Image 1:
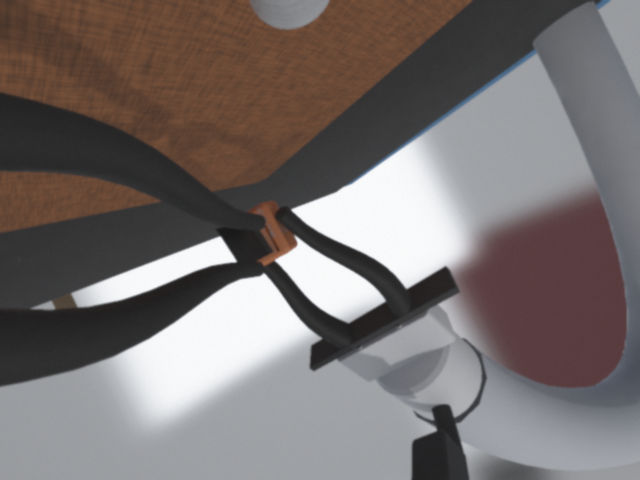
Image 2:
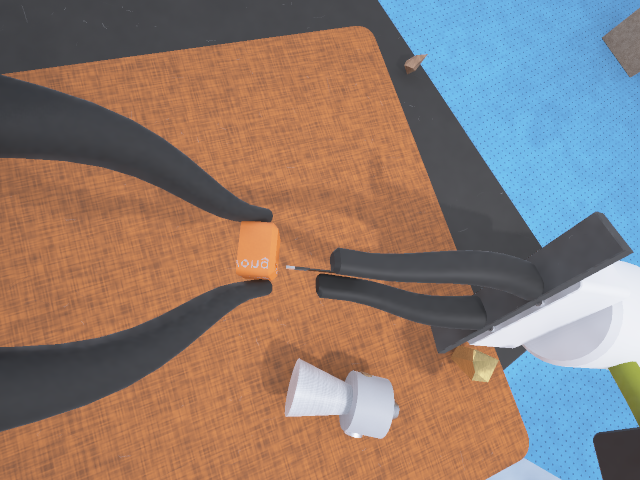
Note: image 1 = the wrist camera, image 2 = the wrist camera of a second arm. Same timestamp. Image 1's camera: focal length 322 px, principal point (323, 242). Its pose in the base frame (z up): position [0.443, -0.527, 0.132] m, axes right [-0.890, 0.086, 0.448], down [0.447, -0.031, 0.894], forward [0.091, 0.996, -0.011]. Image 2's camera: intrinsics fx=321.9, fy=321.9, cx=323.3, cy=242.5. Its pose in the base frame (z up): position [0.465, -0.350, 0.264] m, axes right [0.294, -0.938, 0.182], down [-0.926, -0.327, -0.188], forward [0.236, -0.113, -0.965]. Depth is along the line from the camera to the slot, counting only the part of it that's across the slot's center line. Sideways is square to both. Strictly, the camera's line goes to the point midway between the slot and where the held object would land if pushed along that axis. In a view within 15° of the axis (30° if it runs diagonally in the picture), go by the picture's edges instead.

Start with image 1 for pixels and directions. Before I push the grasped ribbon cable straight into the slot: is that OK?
Not yet. Roll the grasped ribbon cable 5° clockwise, as seen from its tail end. Then slide it straight in.
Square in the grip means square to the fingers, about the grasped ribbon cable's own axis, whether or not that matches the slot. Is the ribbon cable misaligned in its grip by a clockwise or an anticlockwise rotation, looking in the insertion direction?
Anticlockwise
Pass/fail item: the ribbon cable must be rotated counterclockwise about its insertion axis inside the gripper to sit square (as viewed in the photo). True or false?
False
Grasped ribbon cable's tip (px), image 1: (265, 234)
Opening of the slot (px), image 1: (269, 234)
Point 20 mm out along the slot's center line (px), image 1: (252, 241)
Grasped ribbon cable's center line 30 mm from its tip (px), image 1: (238, 245)
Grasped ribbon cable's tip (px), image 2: (286, 267)
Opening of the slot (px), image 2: (276, 265)
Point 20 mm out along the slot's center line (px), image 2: (318, 268)
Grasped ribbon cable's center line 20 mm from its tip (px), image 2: (327, 271)
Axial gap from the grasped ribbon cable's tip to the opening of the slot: 4.6 mm
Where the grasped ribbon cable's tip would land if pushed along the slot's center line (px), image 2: (276, 266)
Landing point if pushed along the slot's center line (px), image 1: (269, 233)
